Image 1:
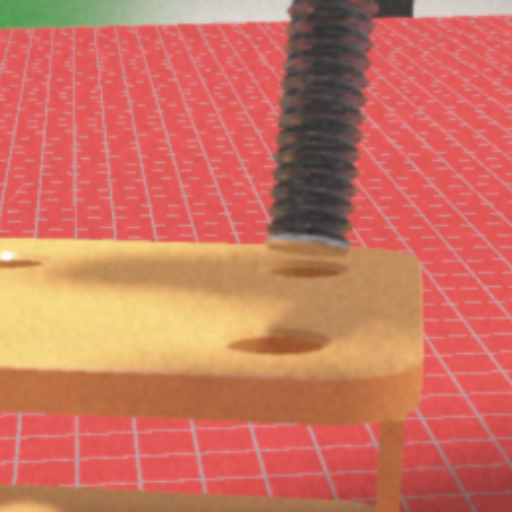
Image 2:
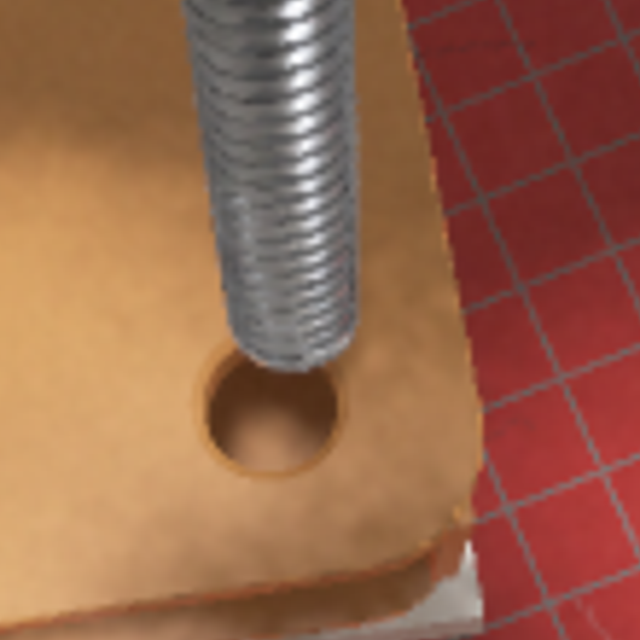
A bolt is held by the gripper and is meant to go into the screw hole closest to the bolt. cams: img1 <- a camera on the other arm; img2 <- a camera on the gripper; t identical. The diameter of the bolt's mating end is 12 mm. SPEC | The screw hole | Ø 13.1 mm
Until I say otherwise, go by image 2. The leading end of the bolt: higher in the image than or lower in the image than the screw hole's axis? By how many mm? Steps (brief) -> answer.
Tip at (292, 318), screw hole at (269, 402)
Gap along the axis ≈ 11.2 mm
Pushed straight in, it lands at (299, 350)
Its miss has a component of 50.6 px up in the image
Scale that way ≈ 10.16 px/mm
Offset = 50.6 / 10.16 = 5.0 mm
Answer: Higher, 5.0 mm
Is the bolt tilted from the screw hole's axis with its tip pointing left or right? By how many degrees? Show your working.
Tip at (292, 318)
30 mm back along its center line: (275, 91)
If it were straight, that would be at (269, 201)
The difference has a component of 6.8 px right
At about 13.87 px/mm, that's 6.8 / 13.87 = 0.5 mm
Its back end leans asin(0.5 / 30) = 1° that way, so its tip points left
Answer: Left, 1 degree
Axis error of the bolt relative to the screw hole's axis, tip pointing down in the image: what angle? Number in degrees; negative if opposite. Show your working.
Tip at (292, 318)
30 mm back along its center line: (275, 91)
If it were straight, that would be at (269, 201)
The difference has a component of 117.1 px up in the image
At about 12.92 px/mm, that's 117.1 / 12.92 = 9.1 mm
Its back end leans asin(9.1 / 30) = 18° that way, so its tip points down in the image
Answer: 18
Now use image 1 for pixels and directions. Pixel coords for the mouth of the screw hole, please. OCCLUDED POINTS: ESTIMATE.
(274, 340)
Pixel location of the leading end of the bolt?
(307, 250)
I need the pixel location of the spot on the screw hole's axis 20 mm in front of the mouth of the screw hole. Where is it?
(278, 186)
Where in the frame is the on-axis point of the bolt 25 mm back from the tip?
(327, 56)
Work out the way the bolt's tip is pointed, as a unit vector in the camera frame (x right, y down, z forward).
[-0.10, 0.99, 0.09]
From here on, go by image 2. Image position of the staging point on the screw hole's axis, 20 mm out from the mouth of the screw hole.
(252, 347)
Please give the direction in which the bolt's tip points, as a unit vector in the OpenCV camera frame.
[0.10, 0.54, 0.84]
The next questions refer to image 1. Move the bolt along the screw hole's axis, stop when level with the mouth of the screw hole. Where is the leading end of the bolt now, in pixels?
(304, 333)
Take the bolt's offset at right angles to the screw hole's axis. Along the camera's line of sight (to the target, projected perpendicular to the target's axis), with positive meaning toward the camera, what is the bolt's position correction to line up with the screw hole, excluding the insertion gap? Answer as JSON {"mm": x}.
{"mm": 4.2}
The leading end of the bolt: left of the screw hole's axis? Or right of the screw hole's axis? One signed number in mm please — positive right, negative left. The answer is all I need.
3.9
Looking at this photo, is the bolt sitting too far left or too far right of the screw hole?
It's sitting too far right.
